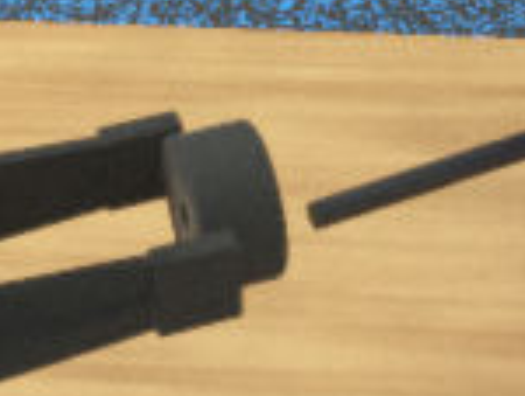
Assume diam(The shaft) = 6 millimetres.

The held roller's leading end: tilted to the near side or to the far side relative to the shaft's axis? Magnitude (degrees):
near side, 4°
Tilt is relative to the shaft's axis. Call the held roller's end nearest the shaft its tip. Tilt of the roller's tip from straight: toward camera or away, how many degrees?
Toward, 4°
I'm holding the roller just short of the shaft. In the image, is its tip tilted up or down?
Down
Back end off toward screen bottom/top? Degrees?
Toward screen top, 4°
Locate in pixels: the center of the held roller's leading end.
(263, 197)
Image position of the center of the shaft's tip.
(312, 216)
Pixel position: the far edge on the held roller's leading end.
(247, 203)
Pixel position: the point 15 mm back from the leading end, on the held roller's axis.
(192, 215)
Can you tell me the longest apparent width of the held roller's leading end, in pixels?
163 px
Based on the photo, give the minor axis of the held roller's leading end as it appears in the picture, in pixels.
35 px
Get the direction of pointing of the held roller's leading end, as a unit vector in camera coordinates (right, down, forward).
[0.94, -0.17, 0.28]
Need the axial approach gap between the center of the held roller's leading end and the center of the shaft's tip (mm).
9.0 mm
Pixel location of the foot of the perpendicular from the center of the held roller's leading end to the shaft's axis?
(271, 230)
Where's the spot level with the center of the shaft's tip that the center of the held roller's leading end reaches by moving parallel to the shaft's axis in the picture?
(304, 183)
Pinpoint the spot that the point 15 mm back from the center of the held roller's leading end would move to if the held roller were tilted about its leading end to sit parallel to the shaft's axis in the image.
(195, 219)
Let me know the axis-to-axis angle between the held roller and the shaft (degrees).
6°
